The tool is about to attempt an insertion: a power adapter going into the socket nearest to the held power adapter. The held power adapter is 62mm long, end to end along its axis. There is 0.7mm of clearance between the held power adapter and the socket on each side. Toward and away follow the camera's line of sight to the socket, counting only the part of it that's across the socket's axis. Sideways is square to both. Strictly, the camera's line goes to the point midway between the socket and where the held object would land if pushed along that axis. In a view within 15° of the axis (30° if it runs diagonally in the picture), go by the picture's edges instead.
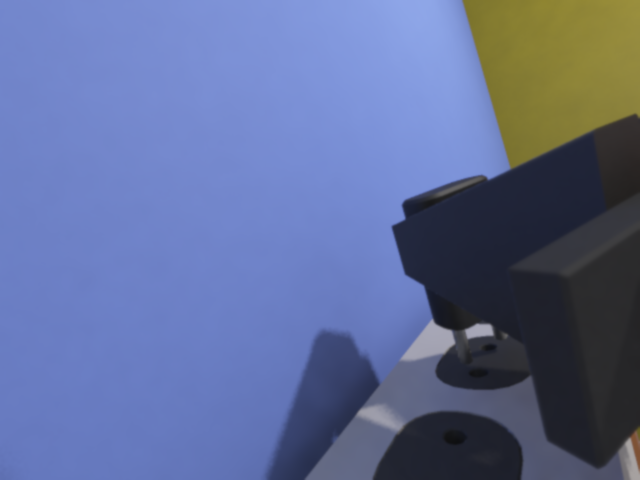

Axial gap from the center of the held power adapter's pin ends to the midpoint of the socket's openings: 3.8 mm

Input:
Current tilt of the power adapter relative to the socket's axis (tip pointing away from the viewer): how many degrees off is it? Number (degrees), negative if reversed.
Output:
7

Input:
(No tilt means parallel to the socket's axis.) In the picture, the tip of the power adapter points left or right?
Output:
left

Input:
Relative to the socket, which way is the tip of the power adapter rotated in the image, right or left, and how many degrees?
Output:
Left, 4 degrees
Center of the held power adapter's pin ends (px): (484, 349)

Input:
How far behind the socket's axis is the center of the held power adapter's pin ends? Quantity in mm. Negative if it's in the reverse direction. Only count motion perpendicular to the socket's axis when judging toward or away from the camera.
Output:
-0.5

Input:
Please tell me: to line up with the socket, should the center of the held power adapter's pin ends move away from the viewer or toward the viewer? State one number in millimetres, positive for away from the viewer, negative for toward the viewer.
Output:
0.5
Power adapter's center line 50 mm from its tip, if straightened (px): (441, 221)
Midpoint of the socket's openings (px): (483, 358)
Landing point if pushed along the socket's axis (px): (487, 359)
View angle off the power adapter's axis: 57°

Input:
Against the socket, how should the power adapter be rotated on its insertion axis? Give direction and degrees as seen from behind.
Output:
Anticlockwise 28°

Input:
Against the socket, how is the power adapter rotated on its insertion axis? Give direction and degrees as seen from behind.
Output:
Clockwise 28°
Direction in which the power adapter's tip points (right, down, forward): [0.31, 0.94, 0.15]
